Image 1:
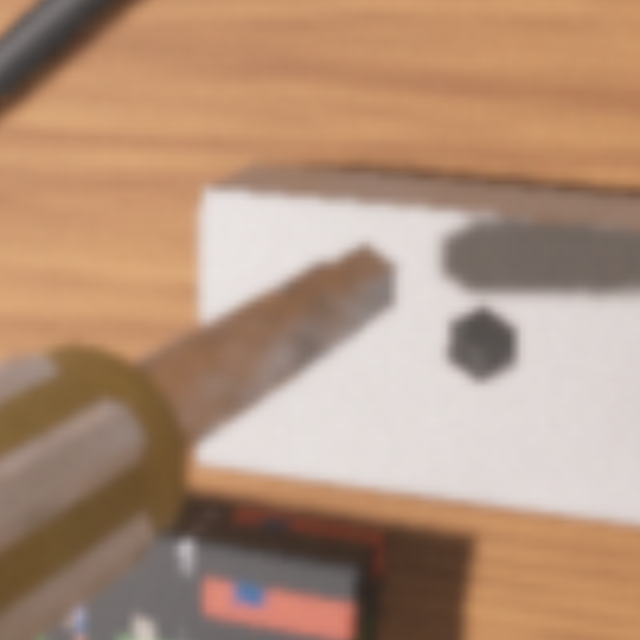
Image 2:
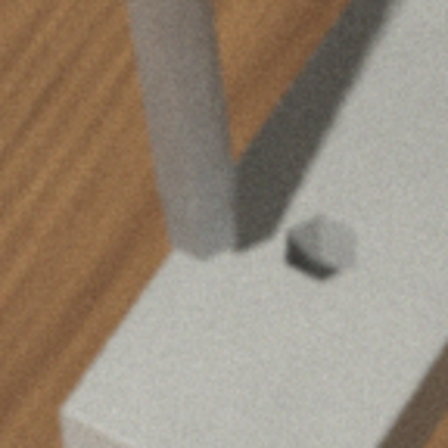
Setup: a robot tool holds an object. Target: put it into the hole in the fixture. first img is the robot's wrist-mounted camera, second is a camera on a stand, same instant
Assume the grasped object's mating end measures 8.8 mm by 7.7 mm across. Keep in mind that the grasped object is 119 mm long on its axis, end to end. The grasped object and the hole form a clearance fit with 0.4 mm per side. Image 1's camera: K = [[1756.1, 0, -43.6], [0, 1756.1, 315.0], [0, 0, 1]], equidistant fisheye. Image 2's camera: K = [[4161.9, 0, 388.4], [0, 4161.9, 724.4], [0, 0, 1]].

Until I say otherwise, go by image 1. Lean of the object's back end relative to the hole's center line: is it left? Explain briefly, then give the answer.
Tip at (365, 280)
50 mm back along its center line: (167, 403)
If it were straight, that would be at (216, 418)
The difference has a component of 51.0 px left
At about 11.49 px/mm, that's 51.0 / 11.49 = 4.4 mm
Its back end leans asin(4.4 / 50) = 5° that way, so its tip points right
Final answer: Yes
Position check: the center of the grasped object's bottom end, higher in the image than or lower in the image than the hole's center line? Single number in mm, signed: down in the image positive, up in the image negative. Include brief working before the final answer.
Tip at (365, 280), hole at (482, 344)
Gap along the axis ≈ 11.6 mm
Pushed straight in, it lands at (390, 257)
Its miss has a component of 75.3 px up in the image
Scale that way ≈ 8.51 px/mm
Offset = 75.3 / 8.51 = 8.8 mm
Final answer: -8.8
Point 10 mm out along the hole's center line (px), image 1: (465, 368)
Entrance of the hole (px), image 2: (321, 247)
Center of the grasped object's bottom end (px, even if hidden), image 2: (204, 230)
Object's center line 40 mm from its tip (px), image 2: (176, 45)
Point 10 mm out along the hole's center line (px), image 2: (321, 200)
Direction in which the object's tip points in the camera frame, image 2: [0.03, 0.38, 0.92]
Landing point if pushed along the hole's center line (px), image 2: (205, 284)
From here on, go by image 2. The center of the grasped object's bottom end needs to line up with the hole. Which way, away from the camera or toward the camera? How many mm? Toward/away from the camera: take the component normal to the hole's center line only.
Away, 5.1 mm
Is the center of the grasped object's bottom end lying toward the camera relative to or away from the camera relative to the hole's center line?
Toward
